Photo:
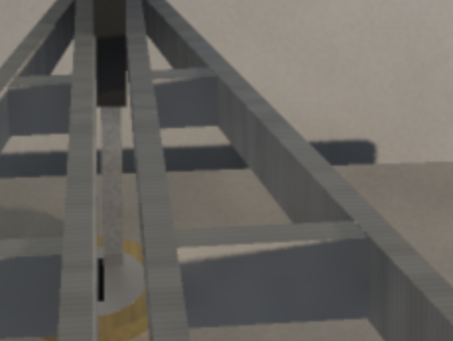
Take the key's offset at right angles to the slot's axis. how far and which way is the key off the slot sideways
3 mm right

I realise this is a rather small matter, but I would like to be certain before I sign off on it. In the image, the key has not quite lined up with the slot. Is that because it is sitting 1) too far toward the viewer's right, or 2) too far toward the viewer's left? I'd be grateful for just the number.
1

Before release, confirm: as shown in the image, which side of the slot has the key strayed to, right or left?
Right

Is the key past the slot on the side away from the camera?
Yes

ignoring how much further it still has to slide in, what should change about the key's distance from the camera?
make it closer

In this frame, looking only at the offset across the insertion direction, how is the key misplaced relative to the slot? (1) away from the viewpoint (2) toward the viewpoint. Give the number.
1
